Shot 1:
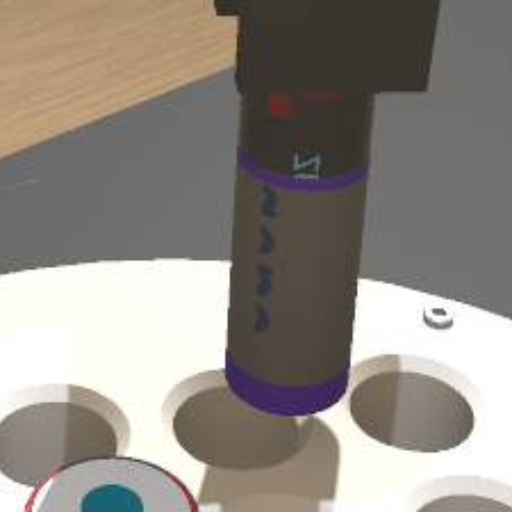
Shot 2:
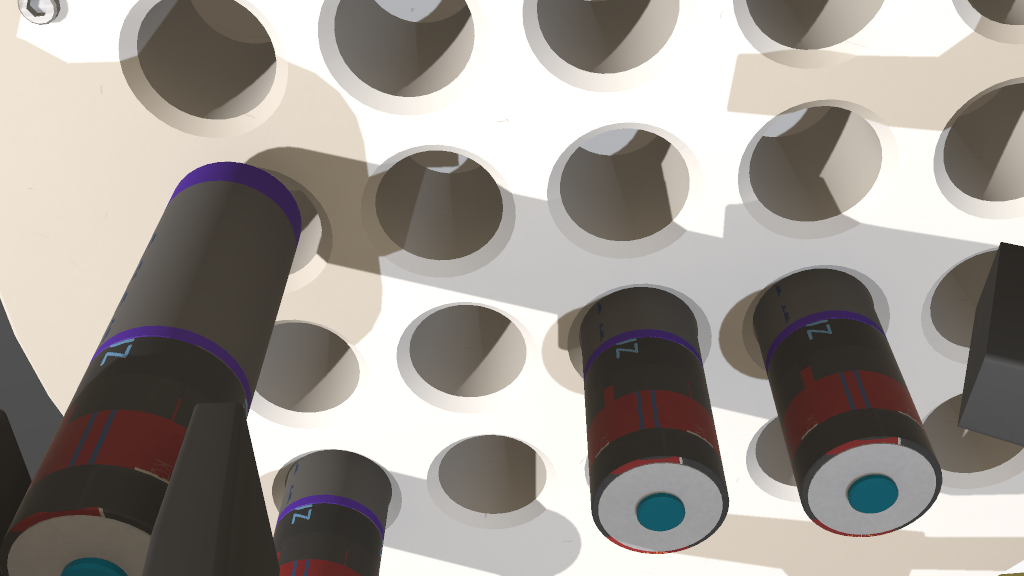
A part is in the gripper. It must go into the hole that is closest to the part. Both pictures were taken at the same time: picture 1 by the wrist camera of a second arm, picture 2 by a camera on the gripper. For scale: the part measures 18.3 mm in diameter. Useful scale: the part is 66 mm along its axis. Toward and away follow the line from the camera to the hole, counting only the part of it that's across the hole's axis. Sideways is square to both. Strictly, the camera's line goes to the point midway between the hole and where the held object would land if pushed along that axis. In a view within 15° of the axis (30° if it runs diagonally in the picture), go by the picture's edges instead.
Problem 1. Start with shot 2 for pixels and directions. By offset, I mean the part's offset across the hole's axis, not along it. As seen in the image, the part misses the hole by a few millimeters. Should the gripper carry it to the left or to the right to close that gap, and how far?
To the right, 3.4 mm
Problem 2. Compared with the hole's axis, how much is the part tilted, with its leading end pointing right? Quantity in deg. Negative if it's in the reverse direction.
0
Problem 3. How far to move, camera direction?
6.3 mm away from the camera.
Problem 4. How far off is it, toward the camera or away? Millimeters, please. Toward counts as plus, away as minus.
+6.3 mm
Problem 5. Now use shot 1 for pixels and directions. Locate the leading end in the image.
(286, 376)
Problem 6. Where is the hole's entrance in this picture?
(236, 416)
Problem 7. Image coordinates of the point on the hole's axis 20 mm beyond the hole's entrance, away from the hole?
(243, 305)
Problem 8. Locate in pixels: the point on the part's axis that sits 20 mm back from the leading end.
(294, 263)
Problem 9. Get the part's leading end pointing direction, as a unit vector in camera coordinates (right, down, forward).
[-0.02, 0.92, 0.40]
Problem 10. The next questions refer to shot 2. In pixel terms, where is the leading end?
(236, 217)
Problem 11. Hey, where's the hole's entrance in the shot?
(256, 233)
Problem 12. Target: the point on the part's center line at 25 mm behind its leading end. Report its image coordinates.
(195, 324)
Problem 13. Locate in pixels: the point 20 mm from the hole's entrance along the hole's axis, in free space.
(226, 312)
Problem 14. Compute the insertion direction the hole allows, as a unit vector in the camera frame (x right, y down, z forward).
[0.01, -0.57, 0.82]
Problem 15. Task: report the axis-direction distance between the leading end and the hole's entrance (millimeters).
7.0
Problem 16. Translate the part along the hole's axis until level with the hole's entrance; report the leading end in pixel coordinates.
(246, 192)
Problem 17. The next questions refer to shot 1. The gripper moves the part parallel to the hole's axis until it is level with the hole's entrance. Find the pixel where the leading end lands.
(283, 414)
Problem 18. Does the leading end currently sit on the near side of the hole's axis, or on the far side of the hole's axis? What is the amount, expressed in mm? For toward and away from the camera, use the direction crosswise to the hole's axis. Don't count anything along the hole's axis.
1.5 mm to the far side
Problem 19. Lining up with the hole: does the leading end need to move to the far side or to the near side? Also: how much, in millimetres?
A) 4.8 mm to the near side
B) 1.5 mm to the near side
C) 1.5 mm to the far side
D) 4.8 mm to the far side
B
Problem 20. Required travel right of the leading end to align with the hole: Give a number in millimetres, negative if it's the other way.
-6.9
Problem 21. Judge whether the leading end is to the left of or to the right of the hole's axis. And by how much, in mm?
6.9 mm right
